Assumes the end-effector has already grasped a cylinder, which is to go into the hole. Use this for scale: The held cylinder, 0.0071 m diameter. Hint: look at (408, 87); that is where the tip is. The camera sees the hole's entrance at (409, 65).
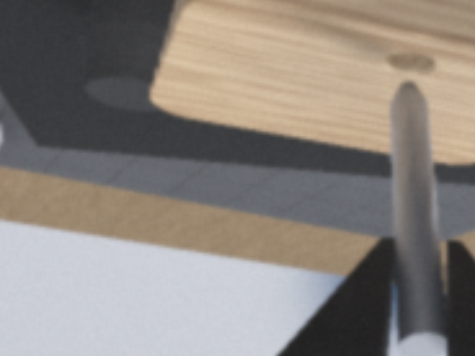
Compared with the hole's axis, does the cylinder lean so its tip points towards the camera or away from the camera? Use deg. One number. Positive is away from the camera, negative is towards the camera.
20

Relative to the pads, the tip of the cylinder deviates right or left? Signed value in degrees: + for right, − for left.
-5

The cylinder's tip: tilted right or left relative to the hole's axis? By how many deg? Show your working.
Tip at (408, 87)
30 mm back along its center line: (417, 239)
If it were straight, that would be at (398, 266)
The difference has a component of 16.4 px right
At about 6.25 px/mm, that's 16.4 / 6.25 = 2.6 mm
Its rear end leans asin(2.6 / 30) = 5° that way, so its tip points left
=> 5° left
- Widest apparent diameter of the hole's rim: 48 px
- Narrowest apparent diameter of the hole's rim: 20 px
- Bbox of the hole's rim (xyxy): [384, 54, 433, 74]
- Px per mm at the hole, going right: 5.1
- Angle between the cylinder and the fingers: 33°
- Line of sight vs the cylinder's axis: 48°
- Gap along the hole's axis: 4.5 mm
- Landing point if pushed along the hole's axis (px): (409, 65)
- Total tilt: 20°
